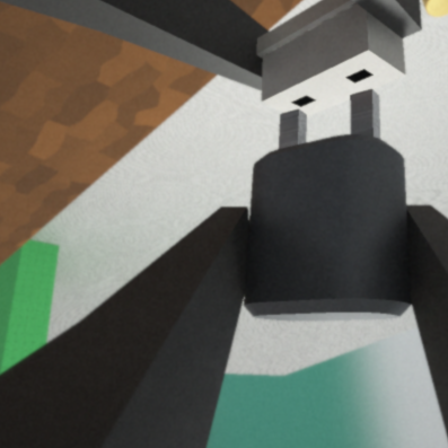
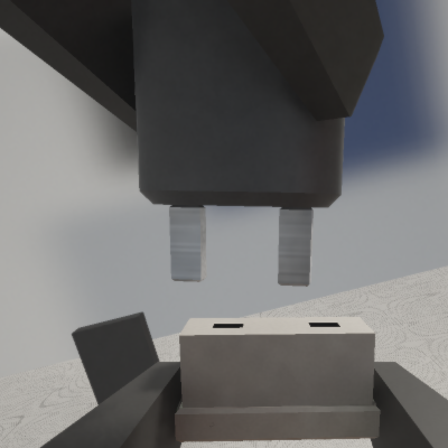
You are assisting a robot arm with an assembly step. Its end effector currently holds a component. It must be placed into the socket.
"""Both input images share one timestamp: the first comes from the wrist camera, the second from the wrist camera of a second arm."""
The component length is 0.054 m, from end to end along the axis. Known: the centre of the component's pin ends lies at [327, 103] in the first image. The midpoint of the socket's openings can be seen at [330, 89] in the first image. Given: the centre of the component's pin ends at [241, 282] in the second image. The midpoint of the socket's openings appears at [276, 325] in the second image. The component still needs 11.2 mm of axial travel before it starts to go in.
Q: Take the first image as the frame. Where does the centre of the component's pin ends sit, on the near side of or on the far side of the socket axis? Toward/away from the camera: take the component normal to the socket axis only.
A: Near side
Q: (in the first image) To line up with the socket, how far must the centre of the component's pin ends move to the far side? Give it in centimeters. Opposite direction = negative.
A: 1.25
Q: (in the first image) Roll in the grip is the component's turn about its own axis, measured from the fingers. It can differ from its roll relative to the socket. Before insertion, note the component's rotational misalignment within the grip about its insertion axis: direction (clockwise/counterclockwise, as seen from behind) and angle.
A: Counterclockwise, 31°
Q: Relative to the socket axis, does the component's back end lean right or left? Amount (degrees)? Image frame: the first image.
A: 1° left
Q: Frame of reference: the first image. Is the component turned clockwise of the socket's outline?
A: Yes.
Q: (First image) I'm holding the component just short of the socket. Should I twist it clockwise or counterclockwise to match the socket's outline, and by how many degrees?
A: Counterclockwise, 10 degrees.
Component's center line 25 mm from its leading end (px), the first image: [326, 193]
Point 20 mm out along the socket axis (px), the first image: [331, 151]
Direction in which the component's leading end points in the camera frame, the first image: [0.01, -0.93, 0.36]
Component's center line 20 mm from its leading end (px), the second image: [241, 181]
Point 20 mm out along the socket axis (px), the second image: [276, 236]
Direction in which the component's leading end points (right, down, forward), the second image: [-0.02, 0.97, 0.23]
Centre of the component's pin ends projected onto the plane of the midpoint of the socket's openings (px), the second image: [242, 335]
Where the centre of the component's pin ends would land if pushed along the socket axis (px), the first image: [327, 66]
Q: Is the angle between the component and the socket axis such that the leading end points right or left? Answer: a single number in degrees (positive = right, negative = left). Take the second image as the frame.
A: -1
